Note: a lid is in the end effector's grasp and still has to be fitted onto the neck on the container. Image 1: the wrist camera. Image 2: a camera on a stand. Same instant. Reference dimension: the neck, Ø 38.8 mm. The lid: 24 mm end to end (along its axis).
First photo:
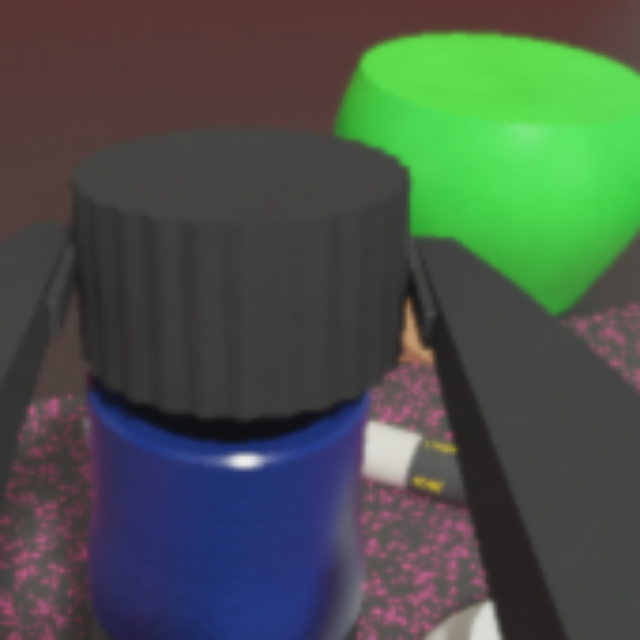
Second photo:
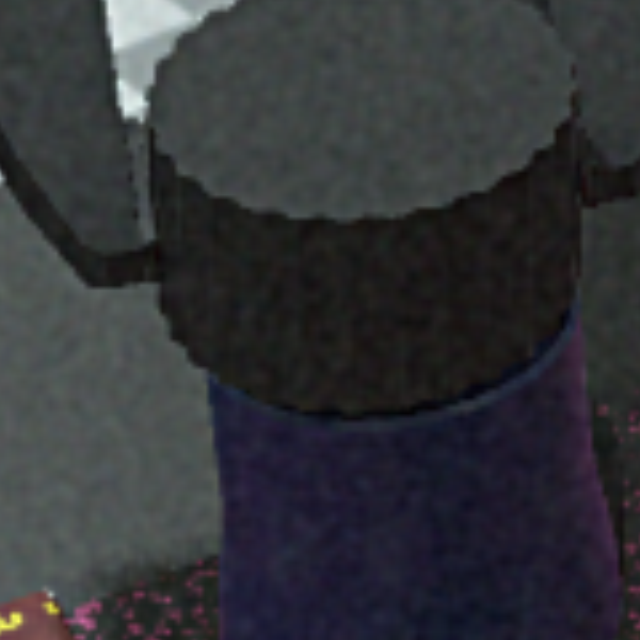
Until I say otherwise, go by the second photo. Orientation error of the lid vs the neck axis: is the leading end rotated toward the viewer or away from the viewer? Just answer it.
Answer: Away

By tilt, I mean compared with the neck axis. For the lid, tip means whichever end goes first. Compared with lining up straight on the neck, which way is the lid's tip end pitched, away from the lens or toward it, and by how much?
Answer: Away from the lens, 6.1°

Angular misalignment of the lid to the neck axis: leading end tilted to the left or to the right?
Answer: Left

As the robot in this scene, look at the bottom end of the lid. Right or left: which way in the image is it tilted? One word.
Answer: left
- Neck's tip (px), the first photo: (228, 374)
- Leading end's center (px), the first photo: (242, 340)
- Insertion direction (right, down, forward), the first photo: [-0.06, 0.93, 0.35]
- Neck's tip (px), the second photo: (392, 315)
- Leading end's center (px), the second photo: (370, 275)
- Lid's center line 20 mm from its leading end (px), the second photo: (364, 119)
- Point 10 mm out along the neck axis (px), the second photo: (384, 233)
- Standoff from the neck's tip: 5.3 mm
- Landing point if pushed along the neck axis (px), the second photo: (375, 319)
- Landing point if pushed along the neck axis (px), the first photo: (241, 373)

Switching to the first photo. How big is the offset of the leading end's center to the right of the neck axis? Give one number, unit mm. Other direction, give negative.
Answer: +1.8

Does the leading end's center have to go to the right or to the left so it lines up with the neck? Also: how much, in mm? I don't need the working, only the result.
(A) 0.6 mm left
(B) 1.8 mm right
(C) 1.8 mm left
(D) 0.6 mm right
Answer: C
